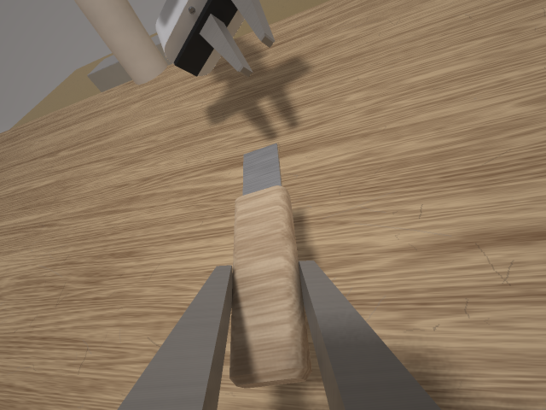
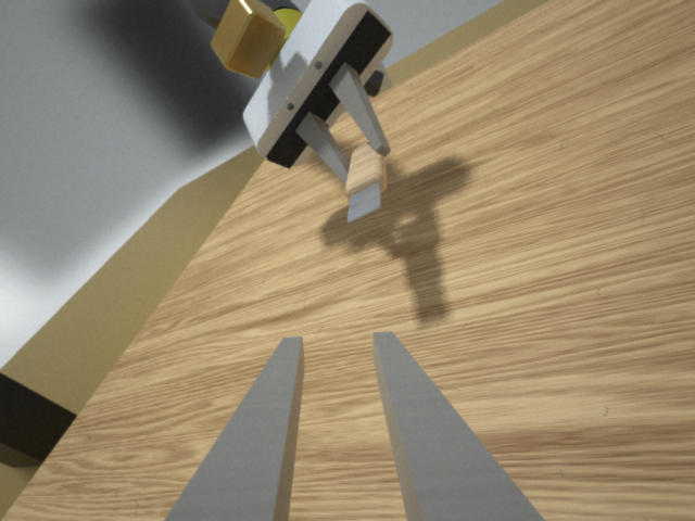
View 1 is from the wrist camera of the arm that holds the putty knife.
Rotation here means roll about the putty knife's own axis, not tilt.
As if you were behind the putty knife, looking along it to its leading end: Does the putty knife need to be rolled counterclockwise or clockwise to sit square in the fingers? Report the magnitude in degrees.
Clockwise, 21°
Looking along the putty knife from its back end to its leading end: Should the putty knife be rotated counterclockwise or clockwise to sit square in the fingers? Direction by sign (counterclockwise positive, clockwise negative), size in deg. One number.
-21
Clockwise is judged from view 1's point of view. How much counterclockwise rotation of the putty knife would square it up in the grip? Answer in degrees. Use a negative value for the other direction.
-21
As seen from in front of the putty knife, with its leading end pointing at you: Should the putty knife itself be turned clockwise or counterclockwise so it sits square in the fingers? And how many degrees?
Counterclockwise, 21°
